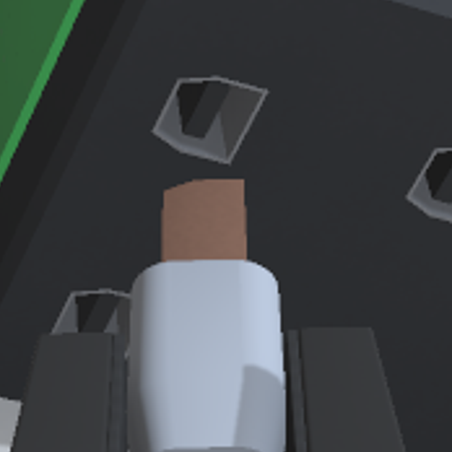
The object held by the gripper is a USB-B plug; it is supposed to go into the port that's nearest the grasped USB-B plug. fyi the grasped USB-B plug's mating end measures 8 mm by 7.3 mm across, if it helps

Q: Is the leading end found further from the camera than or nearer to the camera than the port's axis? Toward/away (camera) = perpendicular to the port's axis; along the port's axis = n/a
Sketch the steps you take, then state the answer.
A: Leading end at (203, 212), port at (207, 116)
Gap along the axis ≈ 6.8 mm
Pushed straight in, it lands at (196, 164)
Its miss has a component of 45.2 px further from the camera
Scale that way ≈ 8.22 px/mm
Offset = 45.2 / 8.22 = 5.5 mm
So: Further

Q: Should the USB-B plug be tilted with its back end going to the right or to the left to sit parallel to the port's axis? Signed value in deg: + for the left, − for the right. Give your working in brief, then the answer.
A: Leading end at (203, 212)
20 mm back along its center line: (206, 372)
If it were straight, that would be at (228, 377)
The difference has a component of 21.5 px to the left
At about 12.22 px/mm, that's 21.5 / 12.22 = 1.8 mm
Its back end leans asin(1.8 / 20) = 5° that way, so its leading end points to the right
So: -5

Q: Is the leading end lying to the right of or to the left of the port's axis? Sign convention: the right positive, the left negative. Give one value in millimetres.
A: -1.7

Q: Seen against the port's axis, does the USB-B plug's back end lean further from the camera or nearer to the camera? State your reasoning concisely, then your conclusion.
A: Leading end at (203, 212)
20 mm back along its center line: (206, 372)
If it were straight, that would be at (228, 377)
The difference has a component of 8.6 px nearer to the camera
At about 8.63 px/mm, that's 8.6 / 8.63 = 1.0 mm
Its back end leans asin(1.0 / 20) = 3° that way, so its leading end points further from the camera
So: Nearer

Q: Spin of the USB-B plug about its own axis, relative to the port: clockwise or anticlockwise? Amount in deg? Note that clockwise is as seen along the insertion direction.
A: 23 degrees anticlockwise
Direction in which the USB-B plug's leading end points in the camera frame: [-0.03, -0.47, 0.88]
